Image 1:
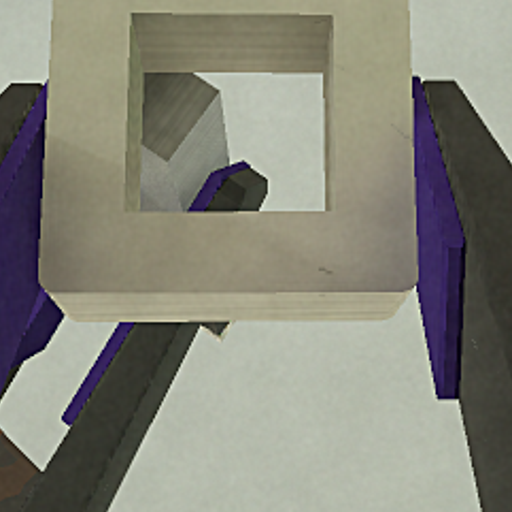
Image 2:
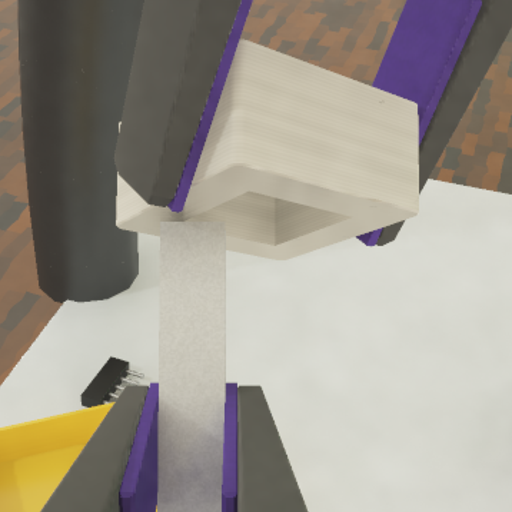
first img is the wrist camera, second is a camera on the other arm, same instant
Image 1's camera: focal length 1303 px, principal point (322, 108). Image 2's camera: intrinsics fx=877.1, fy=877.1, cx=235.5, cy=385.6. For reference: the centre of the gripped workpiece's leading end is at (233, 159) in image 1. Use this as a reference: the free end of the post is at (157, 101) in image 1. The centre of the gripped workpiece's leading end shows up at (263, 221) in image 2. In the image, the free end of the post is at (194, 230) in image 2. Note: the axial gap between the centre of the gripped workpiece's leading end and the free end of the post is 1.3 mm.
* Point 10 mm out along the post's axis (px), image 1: (149, 72)
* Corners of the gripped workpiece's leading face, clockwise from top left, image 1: (77, 7), (389, 10), (398, 320), (62, 322)
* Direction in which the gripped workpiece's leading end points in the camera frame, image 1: [-0.06, 0.31, 0.95]
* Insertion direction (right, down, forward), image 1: [-0.03, 0.30, 0.95]
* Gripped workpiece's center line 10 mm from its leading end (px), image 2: (263, 160)
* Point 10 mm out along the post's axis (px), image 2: (194, 169)
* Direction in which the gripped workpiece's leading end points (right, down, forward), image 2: [-0.01, 0.99, -0.12]
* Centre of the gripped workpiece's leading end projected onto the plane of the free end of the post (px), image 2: (263, 228)
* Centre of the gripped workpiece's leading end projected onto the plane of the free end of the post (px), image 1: (233, 162)
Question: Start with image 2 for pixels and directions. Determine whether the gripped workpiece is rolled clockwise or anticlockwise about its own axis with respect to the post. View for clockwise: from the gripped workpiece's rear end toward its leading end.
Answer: Anticlockwise
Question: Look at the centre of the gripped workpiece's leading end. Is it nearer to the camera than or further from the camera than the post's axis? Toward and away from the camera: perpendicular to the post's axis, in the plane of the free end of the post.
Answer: Nearer
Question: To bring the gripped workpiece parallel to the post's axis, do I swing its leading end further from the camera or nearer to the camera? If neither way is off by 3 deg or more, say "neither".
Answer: neither
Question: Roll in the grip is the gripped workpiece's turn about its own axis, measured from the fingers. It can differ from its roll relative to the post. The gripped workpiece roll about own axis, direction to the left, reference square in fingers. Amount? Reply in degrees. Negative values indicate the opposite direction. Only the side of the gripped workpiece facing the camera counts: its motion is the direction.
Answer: 0
